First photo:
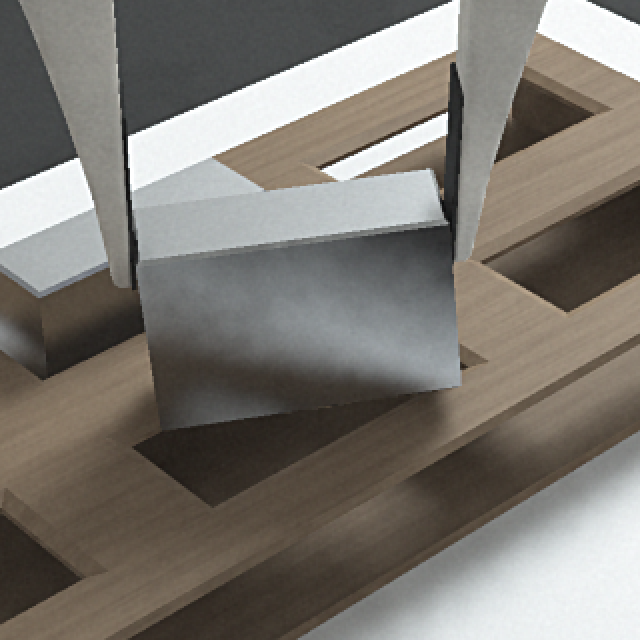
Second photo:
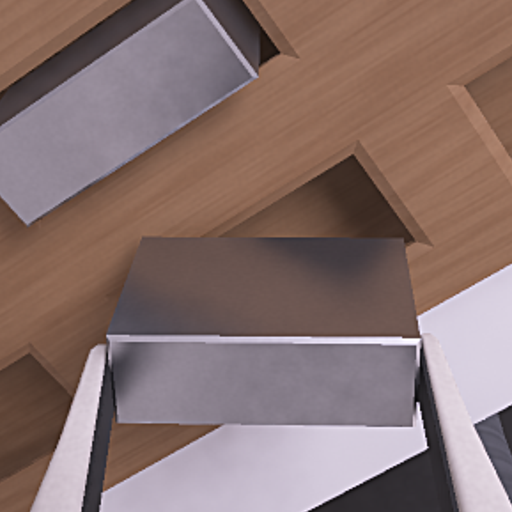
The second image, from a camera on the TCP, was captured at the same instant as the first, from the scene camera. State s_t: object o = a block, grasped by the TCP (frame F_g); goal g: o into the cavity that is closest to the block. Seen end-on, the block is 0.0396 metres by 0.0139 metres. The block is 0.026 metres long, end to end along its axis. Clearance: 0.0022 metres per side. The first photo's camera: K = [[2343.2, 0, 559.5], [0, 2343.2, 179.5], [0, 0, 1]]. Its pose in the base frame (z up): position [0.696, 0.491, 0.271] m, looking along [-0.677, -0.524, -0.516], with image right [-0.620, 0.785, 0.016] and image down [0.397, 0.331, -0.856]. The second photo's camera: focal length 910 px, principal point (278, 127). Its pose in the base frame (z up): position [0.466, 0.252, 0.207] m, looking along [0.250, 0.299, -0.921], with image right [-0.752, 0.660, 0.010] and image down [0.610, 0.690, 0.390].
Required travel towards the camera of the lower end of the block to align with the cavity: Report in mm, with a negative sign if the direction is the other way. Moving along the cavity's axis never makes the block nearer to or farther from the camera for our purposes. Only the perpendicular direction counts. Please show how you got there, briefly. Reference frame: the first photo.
The first photo: leading end at (307, 381), cavity at (301, 398)
The second photo: leading end at (272, 275), cavity at (267, 272)
Let g be the gap along the axis, d the offset away from the first photo's camera, and s the offset to the right in the first photo
s ≈ 0.9 mm
In the first photo it looks 2.2 mm out along the axis: 0.81 g + 0.59 d = 2.2
In the second photo it looks 0.4 mm out along the axis: 0.53 g - 0.85 d + 0.04 s = 0.4
Solving: g = 2.1 mm, d = 0.9 mm
=> 0.9
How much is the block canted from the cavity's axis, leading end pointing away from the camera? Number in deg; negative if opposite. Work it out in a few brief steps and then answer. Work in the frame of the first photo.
Leading end at (307, 381)
20 mm back along its center line: (293, 255)
If it were straight, that would be at (301, 256)
The difference has a component of 0.6 px away from the camera
At about 4.19 px/mm, that's 0.6 / 4.19 = 0.1 mm
Its tail end leans asin(0.1 / 20) = 0° that way
=> 0
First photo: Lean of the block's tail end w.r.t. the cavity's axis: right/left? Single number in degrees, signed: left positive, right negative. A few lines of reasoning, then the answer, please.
Leading end at (307, 381)
20 mm back along its center line: (293, 255)
If it were straight, that would be at (301, 256)
The difference has a component of 8.2 px left
At about 7.78 px/mm, that's 8.2 / 7.78 = 1.1 mm
Its tail end leans asin(1.1 / 20) = 3° that way, so its leading end points right
=> 3
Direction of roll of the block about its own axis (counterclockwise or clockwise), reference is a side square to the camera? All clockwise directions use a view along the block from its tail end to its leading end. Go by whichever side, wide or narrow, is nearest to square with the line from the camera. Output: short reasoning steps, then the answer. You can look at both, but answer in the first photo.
Across its leading end, its midline runs from (162, 402) to (449, 360)
Square to the camera, that would run from (162, 399) to (450, 364)
So it's rolled about 2° counterclockwise
=> counterclockwise
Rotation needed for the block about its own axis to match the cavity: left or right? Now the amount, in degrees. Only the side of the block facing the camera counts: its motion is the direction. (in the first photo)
right, 33°
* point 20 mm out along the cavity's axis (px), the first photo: (295, 273)
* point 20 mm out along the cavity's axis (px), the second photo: (266, 350)
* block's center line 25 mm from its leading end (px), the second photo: (263, 377)
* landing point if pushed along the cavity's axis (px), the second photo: (272, 267)
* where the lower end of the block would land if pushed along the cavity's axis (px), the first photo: (308, 394)
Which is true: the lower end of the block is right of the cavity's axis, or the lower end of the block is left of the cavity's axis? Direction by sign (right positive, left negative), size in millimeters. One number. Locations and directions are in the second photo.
0.9
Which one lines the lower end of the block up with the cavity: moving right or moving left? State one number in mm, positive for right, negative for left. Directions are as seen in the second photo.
-0.9
